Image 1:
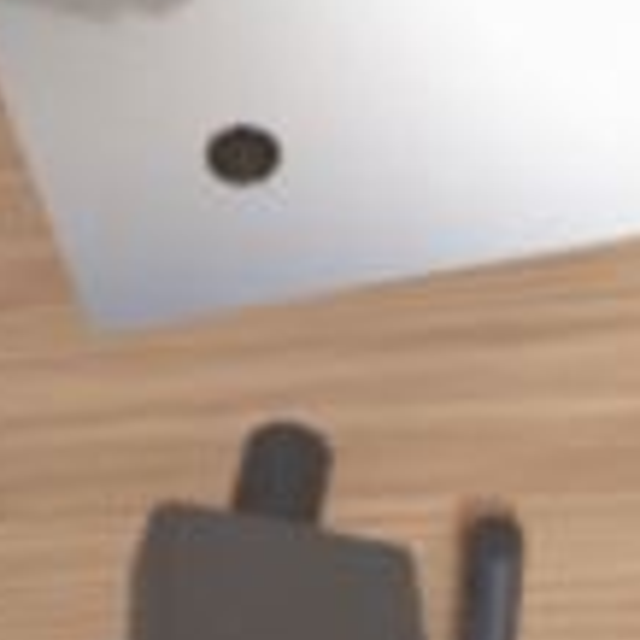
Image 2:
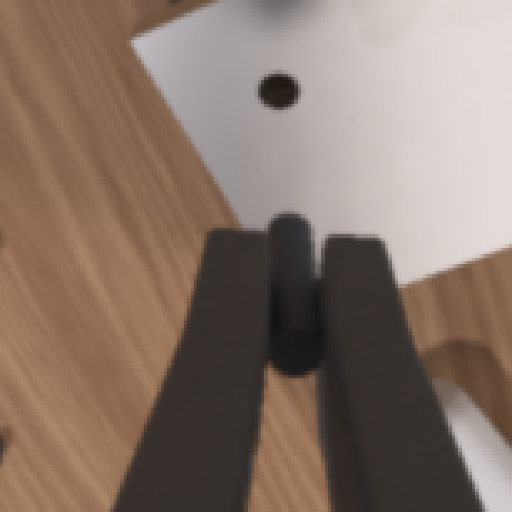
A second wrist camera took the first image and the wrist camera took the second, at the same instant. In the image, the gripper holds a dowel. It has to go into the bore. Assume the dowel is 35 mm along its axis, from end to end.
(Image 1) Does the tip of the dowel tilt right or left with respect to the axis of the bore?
Right
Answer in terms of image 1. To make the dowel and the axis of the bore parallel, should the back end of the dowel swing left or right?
Right
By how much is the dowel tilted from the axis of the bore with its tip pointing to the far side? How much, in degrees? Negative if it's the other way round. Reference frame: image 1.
3.0
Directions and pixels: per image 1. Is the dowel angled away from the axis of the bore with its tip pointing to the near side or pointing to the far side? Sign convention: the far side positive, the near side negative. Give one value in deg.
3.0
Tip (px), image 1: (288, 455)
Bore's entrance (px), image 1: (243, 155)
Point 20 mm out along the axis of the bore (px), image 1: (243, 305)
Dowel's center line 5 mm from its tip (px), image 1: (276, 504)
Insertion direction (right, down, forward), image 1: [0.00, -0.51, 0.86]
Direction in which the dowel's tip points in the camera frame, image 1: [0.20, -0.46, 0.87]
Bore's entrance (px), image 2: (279, 91)
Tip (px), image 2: (289, 233)
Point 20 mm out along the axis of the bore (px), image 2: (280, 154)
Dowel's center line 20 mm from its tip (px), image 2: (292, 296)
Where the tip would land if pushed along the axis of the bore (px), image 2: (285, 107)
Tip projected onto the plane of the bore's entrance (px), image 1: (279, 151)
